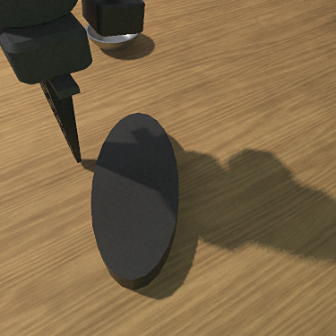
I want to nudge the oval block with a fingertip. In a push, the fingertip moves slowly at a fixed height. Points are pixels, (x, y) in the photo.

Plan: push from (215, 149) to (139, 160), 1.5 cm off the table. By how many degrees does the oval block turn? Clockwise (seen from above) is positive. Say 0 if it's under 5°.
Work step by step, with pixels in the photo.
In the photo, it goes mostly left.
The center of mass is at (136, 188).
The push's line passes above the center of mass.
Pushing left, above the center of mass, turns it counterclockwise.
Answer: -19
